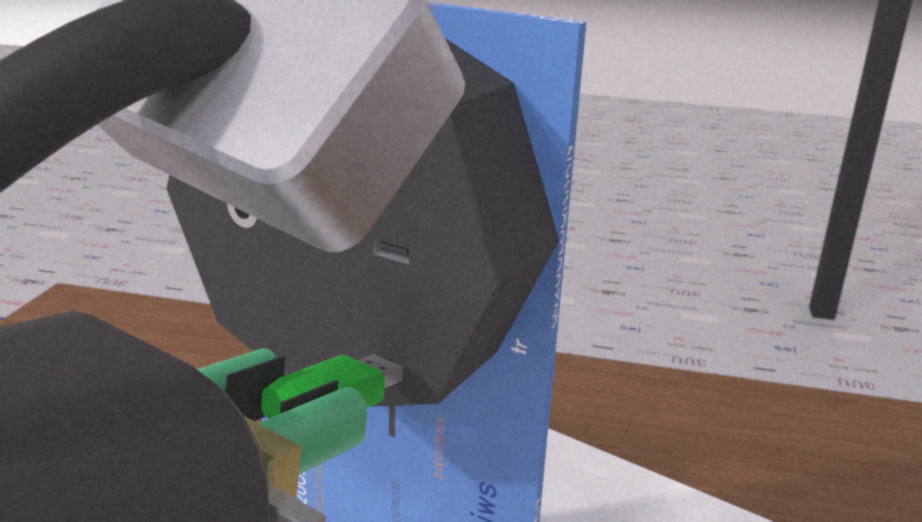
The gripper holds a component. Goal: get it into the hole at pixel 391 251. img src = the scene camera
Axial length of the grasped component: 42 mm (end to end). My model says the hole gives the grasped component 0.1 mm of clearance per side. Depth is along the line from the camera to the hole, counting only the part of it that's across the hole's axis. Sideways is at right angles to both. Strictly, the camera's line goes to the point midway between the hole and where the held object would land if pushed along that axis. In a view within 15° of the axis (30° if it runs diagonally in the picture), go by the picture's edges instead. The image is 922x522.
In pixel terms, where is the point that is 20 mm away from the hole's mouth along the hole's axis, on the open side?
(348, 276)

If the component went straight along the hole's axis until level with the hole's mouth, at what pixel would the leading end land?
(394, 362)

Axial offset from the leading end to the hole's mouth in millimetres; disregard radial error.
3.4 mm

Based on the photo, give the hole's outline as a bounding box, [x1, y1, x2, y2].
[373, 239, 409, 264]

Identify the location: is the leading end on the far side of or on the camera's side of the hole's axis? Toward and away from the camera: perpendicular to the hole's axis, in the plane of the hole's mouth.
Far side

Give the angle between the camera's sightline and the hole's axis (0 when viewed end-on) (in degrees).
41

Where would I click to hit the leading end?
(387, 367)

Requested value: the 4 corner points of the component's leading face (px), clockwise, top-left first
(373, 353), (404, 366), (402, 380), (372, 367)

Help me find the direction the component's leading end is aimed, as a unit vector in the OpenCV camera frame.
[0.57, -0.16, 0.81]

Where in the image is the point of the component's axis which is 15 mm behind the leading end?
(354, 381)

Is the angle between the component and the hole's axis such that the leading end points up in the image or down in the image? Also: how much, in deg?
10° down

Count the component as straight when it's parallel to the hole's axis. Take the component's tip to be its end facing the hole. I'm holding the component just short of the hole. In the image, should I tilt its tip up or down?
Up

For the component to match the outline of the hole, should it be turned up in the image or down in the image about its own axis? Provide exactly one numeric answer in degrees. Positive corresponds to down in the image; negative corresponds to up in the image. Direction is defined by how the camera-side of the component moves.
0
